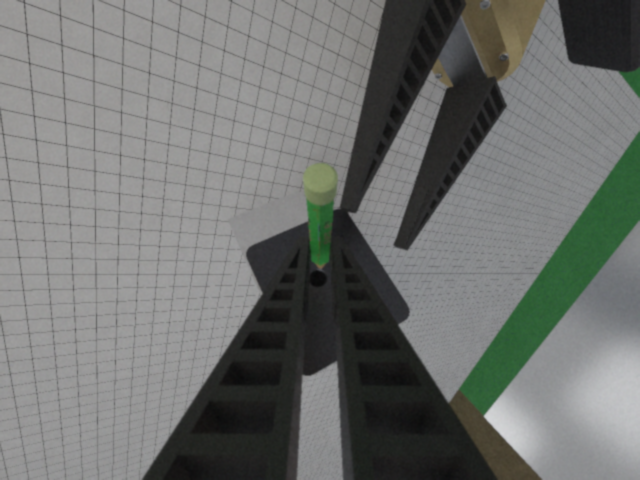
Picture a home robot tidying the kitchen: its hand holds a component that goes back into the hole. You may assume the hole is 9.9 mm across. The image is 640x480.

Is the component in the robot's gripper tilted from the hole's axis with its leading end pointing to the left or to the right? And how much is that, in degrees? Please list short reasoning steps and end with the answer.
Leading end at x=320, y=268
50 mm back along its center line: x=320, y=231
If it were straight, that would be at x=329, y=225
The difference has a component of 7.4 px to the left
At about 2.64 px/mm, that's 7.4 / 2.64 = 2.8 mm
Its rear end leans asin(2.8 / 50) = 3° that way, so its leading end points to the right
Answer: Right, 3 degrees
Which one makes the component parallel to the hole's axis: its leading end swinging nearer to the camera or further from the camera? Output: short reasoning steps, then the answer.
If it were straight, the component would be seen about 20° from end-on
It's seen about 16° from end-on
Its rear end leans 20 - 16 = 4° nearer to the camera, so its leading end points further from the camera
Answer: Nearer
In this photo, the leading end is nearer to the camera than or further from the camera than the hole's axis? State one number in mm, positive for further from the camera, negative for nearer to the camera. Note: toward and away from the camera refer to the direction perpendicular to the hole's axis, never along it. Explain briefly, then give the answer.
Leading end at x=320, y=268, hole at x=317, y=277
Gap along the axis ≈ 10.8 mm
Pushed straight in, it lands at x=319, y=274
Its miss has a component of 3.1 px further from the camera
Scale that way ≈ 1.66 px/mm
Offset = 3.1 / 1.66 = 1.9 mm
Answer: 1.9
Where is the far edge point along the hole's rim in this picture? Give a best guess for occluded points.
x=319, y=269
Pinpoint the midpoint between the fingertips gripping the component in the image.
x=320, y=244
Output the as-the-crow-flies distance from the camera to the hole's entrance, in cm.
16.2 cm
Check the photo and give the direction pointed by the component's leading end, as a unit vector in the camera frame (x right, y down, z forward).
[0.00, 0.38, 0.93]
